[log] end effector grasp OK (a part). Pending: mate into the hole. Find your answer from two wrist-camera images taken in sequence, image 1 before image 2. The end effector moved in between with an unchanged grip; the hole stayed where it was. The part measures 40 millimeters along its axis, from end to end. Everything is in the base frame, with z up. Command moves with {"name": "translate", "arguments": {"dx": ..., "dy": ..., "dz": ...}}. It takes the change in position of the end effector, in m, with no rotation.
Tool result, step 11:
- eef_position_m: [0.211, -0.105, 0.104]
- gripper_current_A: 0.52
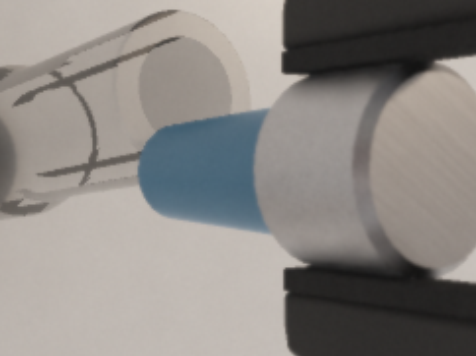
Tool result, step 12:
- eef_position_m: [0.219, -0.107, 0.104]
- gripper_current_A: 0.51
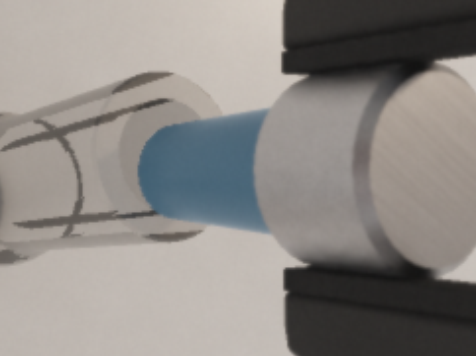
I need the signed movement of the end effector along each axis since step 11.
[0.008, -0.002, 0.000]

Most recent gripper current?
0.51 A

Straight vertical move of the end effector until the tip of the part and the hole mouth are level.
{"name": "translate", "arguments": {"dx": 0.000, "dy": 0.000, "dz": -0.002}}

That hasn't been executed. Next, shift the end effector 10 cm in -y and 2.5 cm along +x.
{"name": "translate", "arguments": {"dx": 0.025, "dy": -0.100, "dz": 0.000}}
